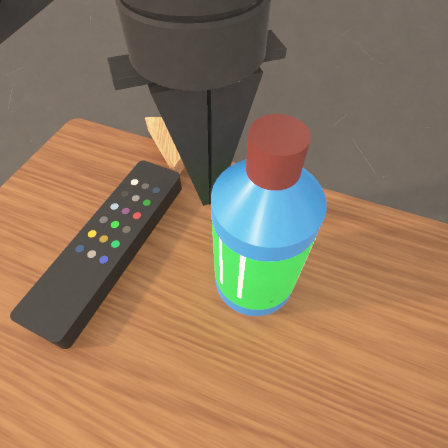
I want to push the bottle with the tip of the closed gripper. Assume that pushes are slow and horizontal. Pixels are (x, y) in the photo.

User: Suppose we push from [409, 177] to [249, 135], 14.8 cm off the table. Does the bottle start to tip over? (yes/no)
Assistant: yes
